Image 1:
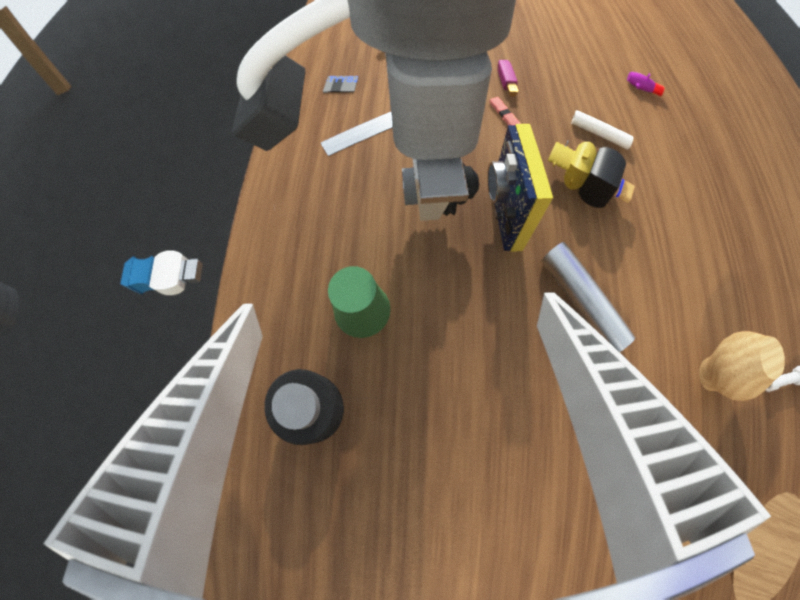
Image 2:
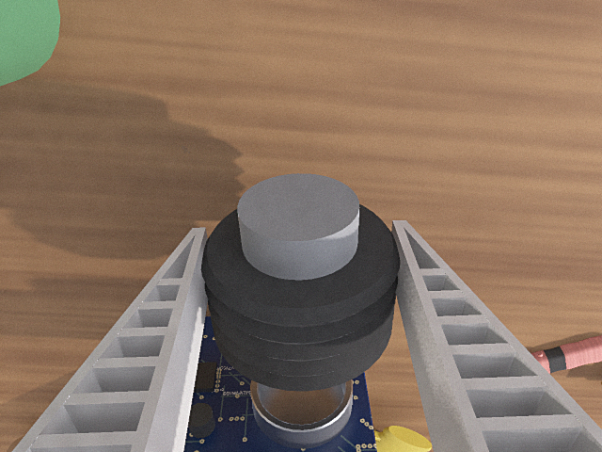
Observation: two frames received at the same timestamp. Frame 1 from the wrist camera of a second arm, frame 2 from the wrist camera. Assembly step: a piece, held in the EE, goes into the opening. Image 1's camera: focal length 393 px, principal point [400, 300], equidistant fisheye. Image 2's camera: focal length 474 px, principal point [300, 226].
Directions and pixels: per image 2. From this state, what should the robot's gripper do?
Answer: Move the piece 1.1 mm left. Then push it straight in.
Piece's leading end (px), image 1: [477, 182]
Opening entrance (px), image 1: [492, 182]
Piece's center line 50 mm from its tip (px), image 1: [406, 186]
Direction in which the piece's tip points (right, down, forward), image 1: [1.00, -0.09, -0.02]
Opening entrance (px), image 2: [301, 383]
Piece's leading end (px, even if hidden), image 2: [304, 360]
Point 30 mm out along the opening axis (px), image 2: [298, 311]
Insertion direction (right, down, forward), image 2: [0.03, 0.81, 0.59]
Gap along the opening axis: 10.5 mm
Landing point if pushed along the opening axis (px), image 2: [305, 383]
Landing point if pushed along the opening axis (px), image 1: [491, 181]
